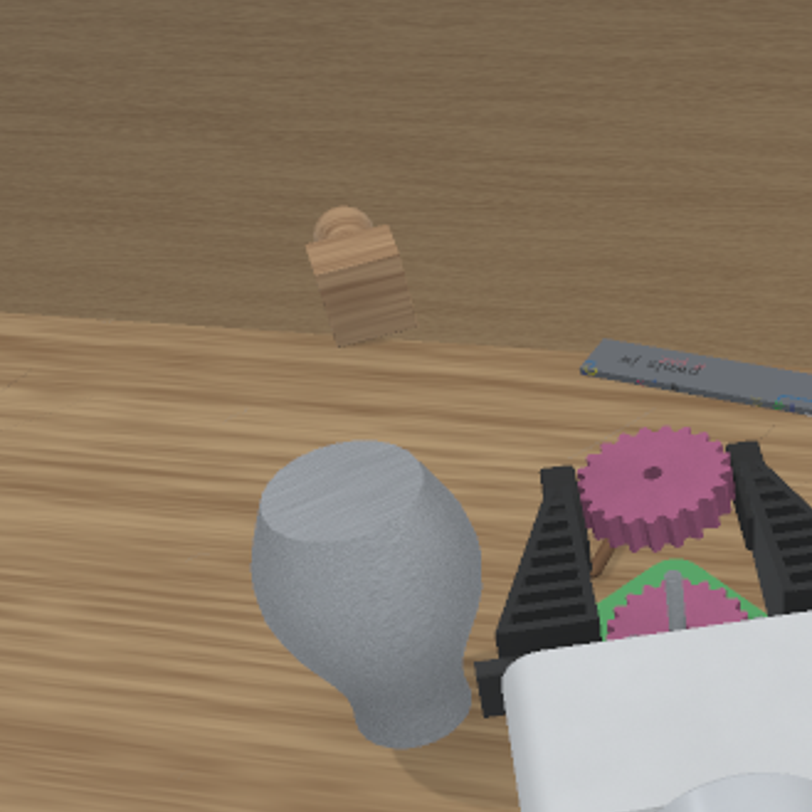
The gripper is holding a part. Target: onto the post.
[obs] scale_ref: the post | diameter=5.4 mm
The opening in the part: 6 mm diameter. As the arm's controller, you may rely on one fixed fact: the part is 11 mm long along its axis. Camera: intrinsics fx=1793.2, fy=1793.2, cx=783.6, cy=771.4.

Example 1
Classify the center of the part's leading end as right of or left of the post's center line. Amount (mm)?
2.2 mm left

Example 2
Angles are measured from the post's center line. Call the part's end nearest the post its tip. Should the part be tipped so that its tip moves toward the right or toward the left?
Its tip should move toward the left.

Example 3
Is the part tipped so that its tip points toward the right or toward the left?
Its tip points toward the right.

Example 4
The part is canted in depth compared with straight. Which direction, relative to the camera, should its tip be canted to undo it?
Away from the camera

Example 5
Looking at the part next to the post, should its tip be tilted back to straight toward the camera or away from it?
Its tip should be tilted back away from the camera.

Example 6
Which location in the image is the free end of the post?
[673, 575]

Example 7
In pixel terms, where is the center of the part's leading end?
[658, 501]

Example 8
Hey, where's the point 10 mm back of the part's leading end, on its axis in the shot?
[652, 474]

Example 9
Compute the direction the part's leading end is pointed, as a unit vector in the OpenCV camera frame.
[0.12, 0.68, 0.73]

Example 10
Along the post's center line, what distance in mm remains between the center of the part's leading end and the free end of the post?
29.7 mm

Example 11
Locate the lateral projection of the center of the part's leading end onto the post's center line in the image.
[666, 502]

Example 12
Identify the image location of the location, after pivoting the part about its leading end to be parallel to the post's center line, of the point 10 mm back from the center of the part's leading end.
[656, 475]

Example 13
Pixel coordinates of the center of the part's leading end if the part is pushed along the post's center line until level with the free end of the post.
[665, 574]

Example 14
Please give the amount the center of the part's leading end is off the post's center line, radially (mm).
2.3
